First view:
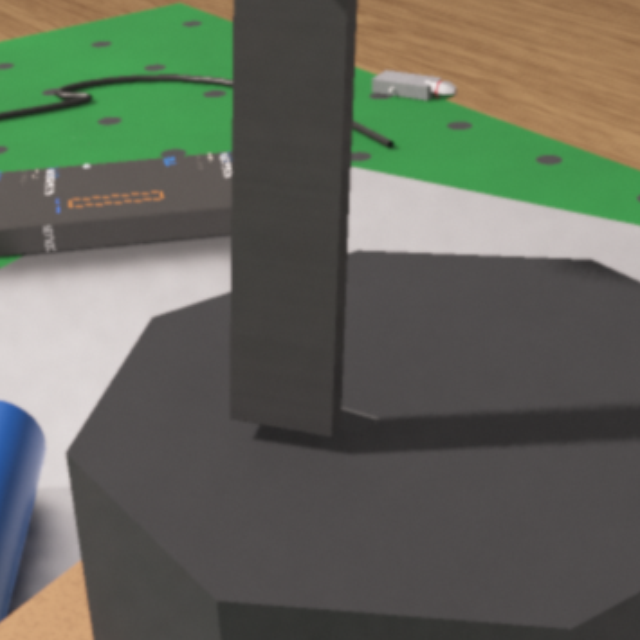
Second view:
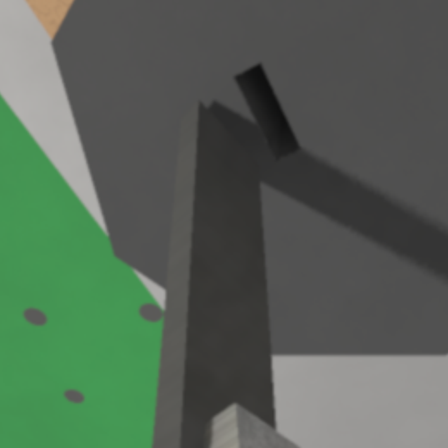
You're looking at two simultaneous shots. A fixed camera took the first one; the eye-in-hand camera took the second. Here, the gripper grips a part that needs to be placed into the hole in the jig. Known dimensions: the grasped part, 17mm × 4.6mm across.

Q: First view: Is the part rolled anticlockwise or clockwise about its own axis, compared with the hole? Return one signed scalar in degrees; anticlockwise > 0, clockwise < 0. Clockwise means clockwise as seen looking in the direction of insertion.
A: 14
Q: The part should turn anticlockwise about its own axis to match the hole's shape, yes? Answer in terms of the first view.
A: no
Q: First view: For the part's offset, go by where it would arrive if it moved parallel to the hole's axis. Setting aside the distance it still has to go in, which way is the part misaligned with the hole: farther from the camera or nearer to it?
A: Nearer
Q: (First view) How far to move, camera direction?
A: 7.4 mm away from the camera.
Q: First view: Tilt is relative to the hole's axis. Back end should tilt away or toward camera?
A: toward
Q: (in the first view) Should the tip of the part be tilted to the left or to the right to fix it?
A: The tip should be tilted to the right.
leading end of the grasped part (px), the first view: (285, 422)
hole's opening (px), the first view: (323, 412)
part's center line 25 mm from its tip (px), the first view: (288, 273)
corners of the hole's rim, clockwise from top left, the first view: (269, 406), (287, 392), (378, 418), (360, 434)
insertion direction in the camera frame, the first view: [0.03, 0.89, 0.46]
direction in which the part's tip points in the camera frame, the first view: [-0.04, 0.93, 0.36]
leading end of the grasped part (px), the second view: (221, 140)
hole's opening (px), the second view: (268, 114)
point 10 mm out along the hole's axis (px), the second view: (264, 142)
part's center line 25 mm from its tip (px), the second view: (220, 211)
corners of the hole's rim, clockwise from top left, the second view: (234, 77), (260, 63), (301, 149), (276, 160)
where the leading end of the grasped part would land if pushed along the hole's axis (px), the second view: (223, 132)
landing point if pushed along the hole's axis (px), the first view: (286, 439)
